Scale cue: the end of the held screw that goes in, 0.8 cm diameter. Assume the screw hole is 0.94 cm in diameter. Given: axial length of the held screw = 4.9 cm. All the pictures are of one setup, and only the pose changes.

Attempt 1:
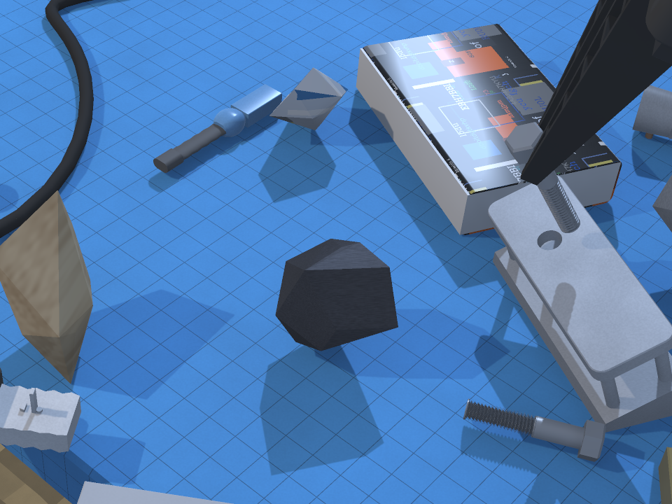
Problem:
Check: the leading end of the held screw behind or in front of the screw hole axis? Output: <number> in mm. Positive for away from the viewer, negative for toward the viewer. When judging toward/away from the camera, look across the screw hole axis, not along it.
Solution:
-4
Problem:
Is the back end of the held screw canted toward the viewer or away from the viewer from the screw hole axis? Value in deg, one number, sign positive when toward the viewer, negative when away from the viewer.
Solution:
-3.9
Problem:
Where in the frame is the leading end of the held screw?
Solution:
[570, 225]
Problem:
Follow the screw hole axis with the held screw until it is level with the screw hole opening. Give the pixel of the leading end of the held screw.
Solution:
[574, 242]
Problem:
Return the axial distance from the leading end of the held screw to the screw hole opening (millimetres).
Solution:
10 mm

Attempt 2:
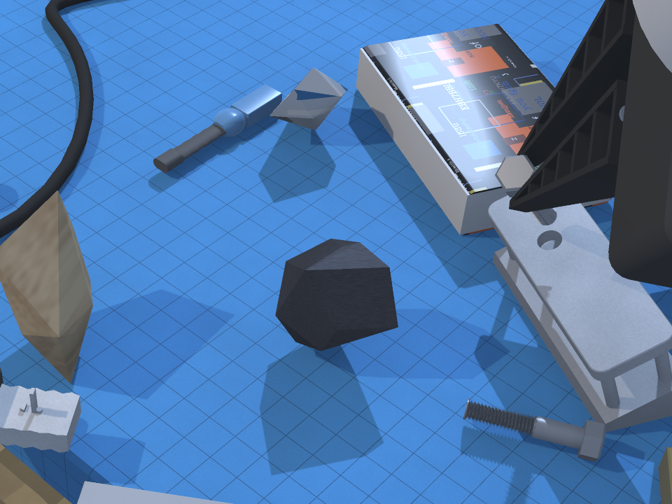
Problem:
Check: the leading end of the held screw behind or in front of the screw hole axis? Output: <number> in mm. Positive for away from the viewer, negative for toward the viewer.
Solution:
+3
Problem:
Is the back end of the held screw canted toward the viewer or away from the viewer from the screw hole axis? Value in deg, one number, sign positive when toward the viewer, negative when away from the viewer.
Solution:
+20.5
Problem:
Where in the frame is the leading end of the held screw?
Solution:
[546, 215]
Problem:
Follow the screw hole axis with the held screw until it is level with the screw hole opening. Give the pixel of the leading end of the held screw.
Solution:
[551, 233]
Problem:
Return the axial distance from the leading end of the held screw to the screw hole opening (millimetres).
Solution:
11 mm

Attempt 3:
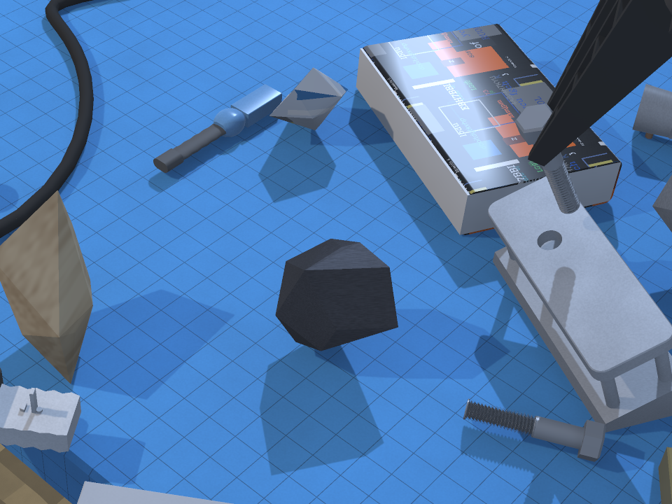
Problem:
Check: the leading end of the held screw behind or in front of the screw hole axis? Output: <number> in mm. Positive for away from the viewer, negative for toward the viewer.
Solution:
+5
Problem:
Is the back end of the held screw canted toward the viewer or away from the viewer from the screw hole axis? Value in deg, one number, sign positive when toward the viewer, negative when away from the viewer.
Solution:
-1.2
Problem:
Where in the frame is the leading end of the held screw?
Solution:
[569, 206]
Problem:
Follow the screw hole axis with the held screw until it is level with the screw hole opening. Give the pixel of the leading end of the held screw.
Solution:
[574, 223]
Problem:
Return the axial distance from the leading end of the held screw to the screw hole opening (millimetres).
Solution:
10 mm

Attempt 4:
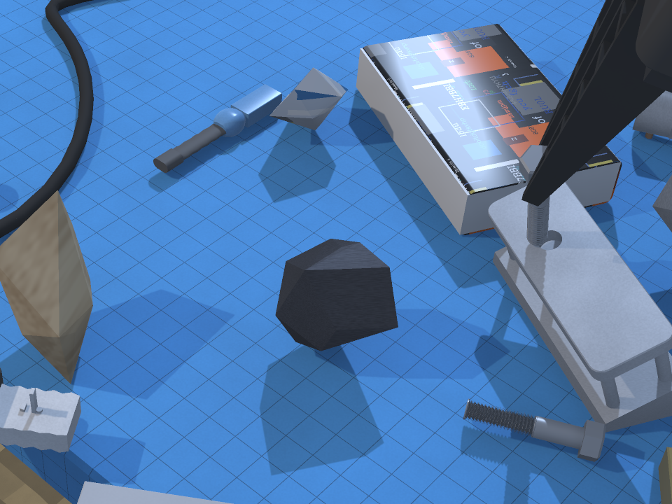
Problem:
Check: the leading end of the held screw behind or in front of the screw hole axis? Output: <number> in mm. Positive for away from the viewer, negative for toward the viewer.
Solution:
+2
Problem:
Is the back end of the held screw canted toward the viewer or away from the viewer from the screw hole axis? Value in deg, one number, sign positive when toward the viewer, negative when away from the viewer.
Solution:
+7.3
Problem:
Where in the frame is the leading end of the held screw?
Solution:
[537, 237]
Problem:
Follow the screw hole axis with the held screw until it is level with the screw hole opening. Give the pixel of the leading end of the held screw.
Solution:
[537, 239]
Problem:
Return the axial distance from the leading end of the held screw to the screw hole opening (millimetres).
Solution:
1 mm

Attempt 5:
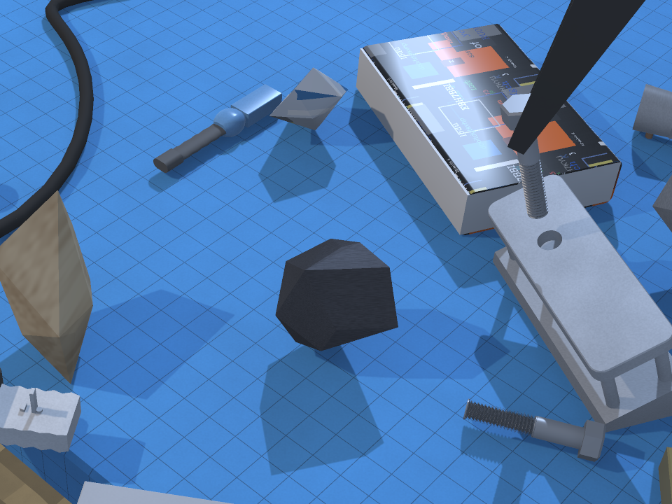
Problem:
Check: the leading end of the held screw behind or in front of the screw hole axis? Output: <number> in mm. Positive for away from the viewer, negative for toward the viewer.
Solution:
+4
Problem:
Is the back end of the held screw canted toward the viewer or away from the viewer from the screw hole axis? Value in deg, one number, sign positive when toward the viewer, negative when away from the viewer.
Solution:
-10.6
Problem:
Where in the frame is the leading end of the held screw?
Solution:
[537, 212]
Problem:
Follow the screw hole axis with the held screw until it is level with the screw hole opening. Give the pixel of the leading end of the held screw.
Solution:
[543, 233]
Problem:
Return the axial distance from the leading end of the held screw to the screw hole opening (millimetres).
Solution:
12 mm

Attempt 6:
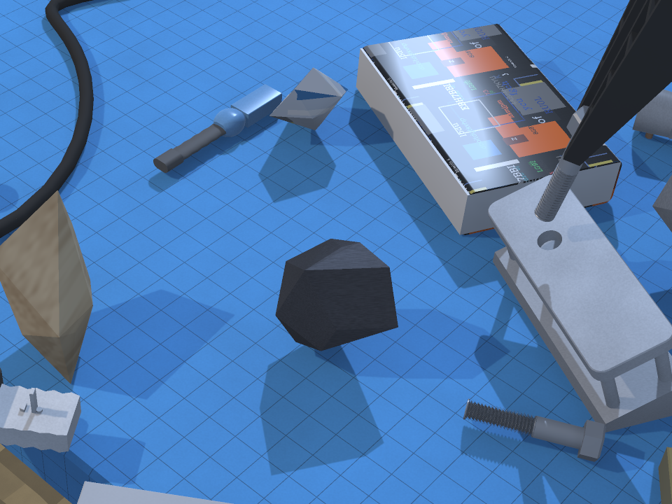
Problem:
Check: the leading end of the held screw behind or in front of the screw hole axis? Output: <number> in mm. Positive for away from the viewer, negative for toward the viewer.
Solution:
+2
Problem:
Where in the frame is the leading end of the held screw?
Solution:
[544, 214]
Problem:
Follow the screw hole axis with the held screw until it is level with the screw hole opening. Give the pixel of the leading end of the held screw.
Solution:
[549, 235]
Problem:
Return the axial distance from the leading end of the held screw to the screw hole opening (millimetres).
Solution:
12 mm

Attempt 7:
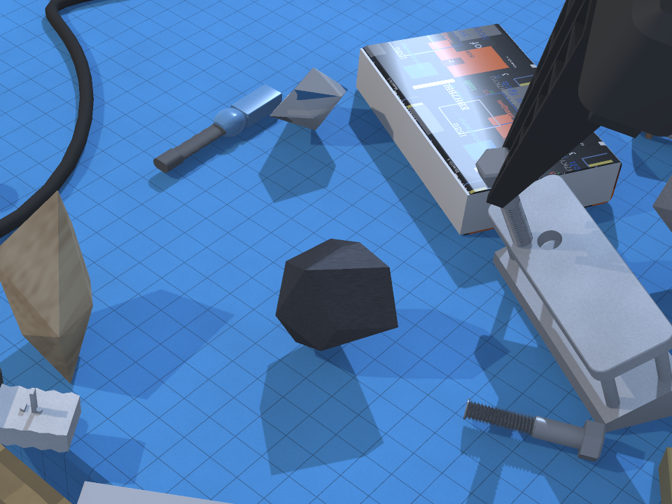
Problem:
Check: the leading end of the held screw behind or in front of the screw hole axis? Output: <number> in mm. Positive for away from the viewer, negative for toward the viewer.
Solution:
+3
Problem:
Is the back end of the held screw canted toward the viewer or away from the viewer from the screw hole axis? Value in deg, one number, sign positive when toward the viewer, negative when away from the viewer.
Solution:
+4.2
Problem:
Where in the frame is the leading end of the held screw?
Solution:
[522, 238]
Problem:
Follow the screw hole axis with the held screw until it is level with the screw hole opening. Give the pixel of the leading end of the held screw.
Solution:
[523, 240]
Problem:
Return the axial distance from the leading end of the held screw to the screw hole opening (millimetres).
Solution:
1 mm

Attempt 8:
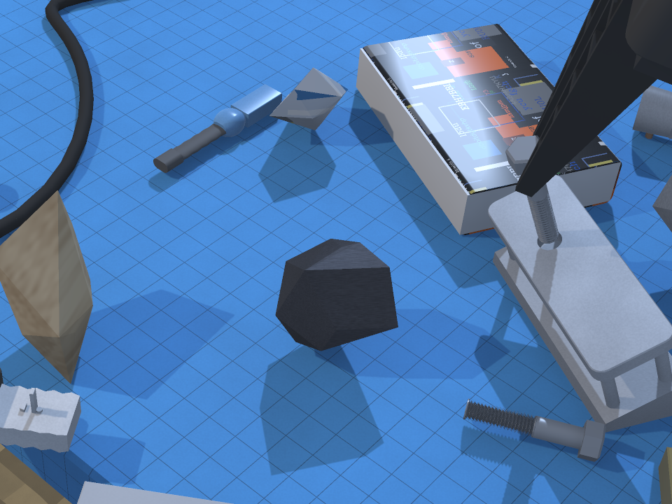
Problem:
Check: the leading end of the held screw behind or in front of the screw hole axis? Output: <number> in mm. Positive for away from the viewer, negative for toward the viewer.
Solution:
0
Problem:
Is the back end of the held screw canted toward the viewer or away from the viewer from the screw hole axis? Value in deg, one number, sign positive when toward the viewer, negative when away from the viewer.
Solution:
0.0
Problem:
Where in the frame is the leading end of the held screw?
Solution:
[548, 235]
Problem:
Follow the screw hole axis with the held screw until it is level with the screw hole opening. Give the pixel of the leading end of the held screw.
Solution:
[549, 240]
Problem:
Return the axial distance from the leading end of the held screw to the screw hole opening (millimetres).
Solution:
3 mm
